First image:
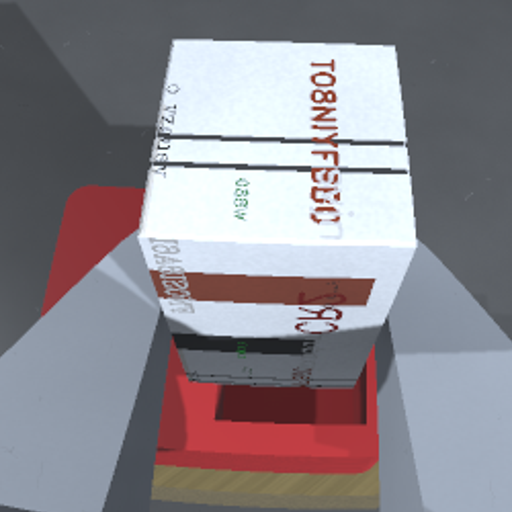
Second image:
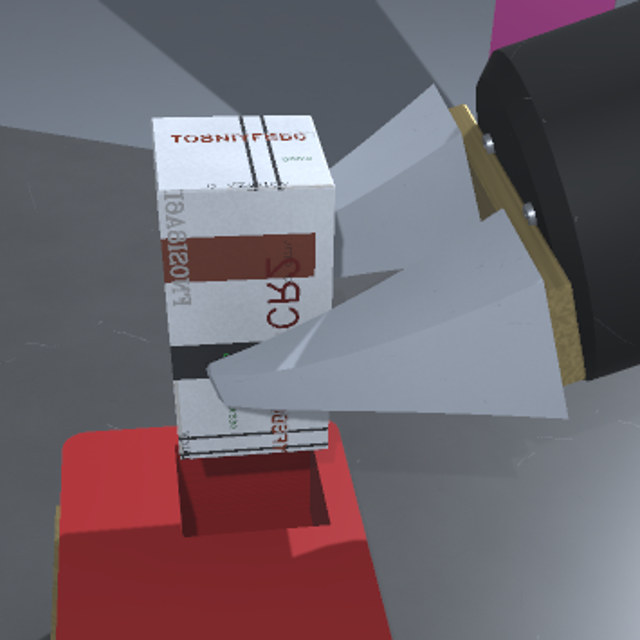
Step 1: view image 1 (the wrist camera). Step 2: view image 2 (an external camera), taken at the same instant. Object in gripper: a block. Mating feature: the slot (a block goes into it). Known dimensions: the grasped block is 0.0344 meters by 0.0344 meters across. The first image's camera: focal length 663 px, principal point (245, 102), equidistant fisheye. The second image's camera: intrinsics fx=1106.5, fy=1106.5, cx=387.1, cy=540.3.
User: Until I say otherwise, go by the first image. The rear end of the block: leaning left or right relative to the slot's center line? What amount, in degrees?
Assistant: 0.0°

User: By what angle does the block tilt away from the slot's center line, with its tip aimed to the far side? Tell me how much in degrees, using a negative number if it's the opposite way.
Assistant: 0.0
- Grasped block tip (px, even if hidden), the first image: (274, 312)
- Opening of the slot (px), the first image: (293, 353)
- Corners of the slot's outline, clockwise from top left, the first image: (225, 285), (364, 289), (367, 424), (214, 420)
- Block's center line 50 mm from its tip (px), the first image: (279, 192)
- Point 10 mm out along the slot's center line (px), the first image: (294, 341)
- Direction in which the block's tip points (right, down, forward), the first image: [0.02, 0.64, 0.77]
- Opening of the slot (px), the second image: (250, 483)
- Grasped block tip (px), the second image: (247, 411)
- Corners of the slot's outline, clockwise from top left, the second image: (174, 444), (310, 434), (330, 524), (182, 537)
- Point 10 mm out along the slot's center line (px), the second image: (249, 453)
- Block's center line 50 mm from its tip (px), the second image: (241, 222)
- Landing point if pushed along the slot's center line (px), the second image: (250, 496)
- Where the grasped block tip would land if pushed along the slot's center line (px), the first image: (272, 351)
